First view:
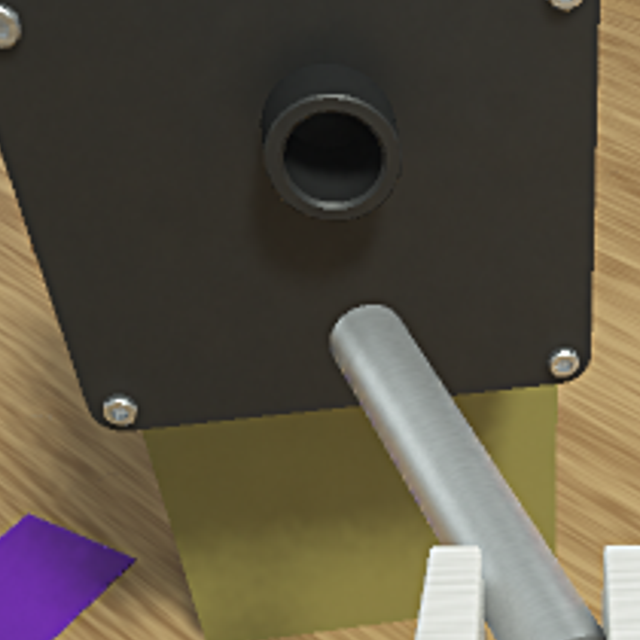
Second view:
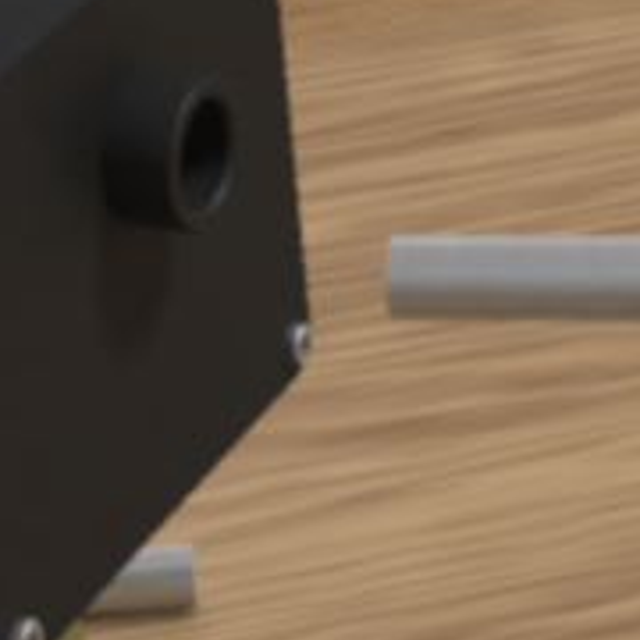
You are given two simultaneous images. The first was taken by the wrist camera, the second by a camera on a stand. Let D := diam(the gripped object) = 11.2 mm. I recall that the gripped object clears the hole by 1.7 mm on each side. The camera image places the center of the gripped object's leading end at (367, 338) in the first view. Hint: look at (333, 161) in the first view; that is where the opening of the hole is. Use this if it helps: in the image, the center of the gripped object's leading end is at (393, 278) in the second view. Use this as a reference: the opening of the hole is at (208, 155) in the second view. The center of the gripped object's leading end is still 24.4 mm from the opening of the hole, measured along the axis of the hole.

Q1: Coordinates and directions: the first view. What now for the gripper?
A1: Tilt the gripped object's rear end 14° to the left, pivoting on its tip. Move the gripped object 1 mm to the left and 15 mm nearer to the camera. Then guide it straight in.
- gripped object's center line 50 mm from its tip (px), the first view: (501, 557)
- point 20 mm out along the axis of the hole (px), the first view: (343, 232)
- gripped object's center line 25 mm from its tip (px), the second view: (586, 278)
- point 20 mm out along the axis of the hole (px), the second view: (349, 174)
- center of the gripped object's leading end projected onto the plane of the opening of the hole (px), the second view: (223, 253)
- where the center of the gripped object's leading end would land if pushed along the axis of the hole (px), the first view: (354, 247)
